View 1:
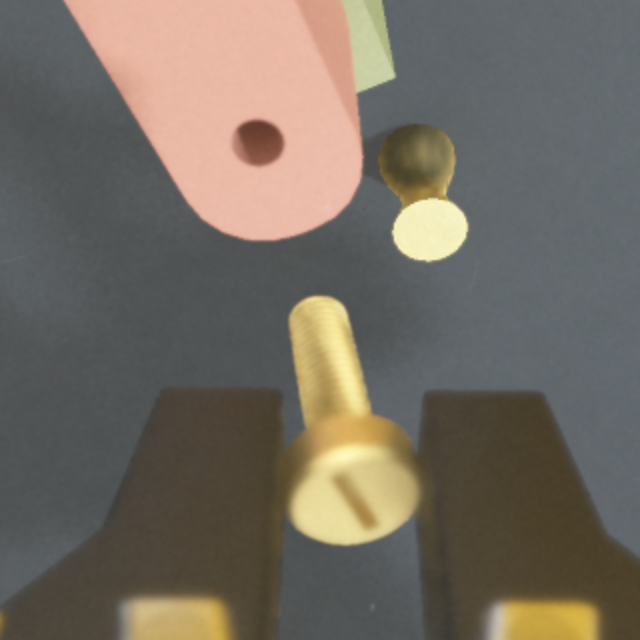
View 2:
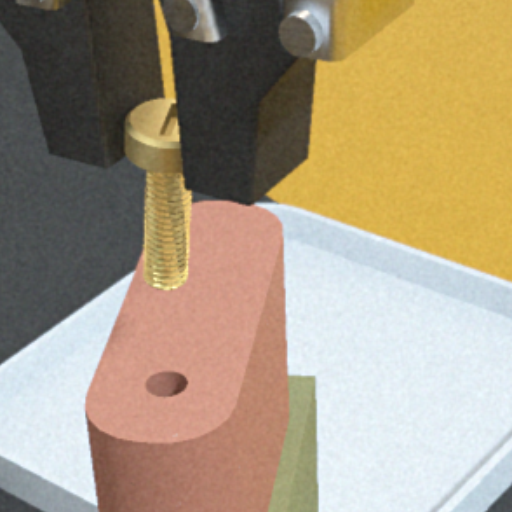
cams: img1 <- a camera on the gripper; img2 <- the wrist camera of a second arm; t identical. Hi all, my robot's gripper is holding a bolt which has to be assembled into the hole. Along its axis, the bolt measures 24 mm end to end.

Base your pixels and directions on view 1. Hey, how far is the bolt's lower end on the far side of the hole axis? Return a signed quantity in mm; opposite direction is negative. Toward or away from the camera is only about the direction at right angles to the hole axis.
+6.2
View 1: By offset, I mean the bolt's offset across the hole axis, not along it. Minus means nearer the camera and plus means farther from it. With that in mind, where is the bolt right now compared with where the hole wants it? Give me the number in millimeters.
+6.2 mm
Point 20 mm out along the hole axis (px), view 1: (250, 239)
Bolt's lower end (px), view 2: (165, 277)
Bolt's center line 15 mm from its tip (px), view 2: (168, 182)
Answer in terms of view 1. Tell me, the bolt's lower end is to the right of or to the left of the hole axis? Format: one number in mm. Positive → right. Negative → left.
+7.0
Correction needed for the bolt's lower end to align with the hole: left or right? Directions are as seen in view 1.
Left
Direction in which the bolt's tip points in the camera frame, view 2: [-0.03, 0.76, 0.65]
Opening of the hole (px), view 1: (257, 143)
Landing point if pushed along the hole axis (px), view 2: (178, 422)
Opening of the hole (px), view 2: (166, 383)
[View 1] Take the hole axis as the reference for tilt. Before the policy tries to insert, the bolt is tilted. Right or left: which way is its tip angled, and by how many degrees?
Left, 7 degrees
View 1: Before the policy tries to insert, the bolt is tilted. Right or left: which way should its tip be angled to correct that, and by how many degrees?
Right, 7 degrees
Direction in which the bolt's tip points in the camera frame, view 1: [-0.14, -0.59, 0.80]
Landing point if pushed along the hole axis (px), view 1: (315, 191)
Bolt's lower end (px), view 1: (317, 318)
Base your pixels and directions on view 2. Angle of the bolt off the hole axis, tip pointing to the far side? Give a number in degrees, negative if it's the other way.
+4
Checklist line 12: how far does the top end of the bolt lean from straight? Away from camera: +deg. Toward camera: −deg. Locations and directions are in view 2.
-4°
